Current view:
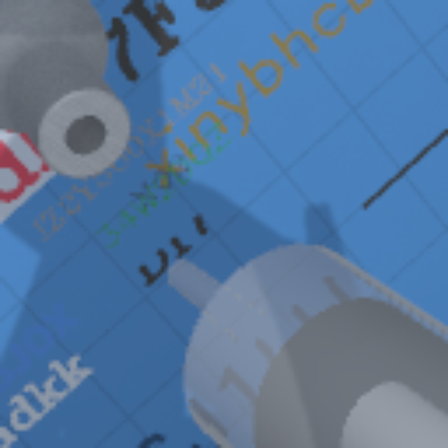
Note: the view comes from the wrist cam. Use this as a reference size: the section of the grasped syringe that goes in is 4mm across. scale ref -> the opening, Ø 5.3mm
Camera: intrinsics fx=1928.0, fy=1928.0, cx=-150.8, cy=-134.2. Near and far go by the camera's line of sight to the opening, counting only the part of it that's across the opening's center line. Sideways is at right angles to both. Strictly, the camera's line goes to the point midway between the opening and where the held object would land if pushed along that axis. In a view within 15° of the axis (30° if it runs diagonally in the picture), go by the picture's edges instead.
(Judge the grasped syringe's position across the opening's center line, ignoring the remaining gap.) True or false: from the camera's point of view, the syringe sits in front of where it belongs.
False
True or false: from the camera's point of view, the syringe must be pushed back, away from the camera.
False
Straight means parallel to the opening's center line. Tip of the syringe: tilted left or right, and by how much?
Left by 12.5°
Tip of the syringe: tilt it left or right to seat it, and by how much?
Right by 12.5°
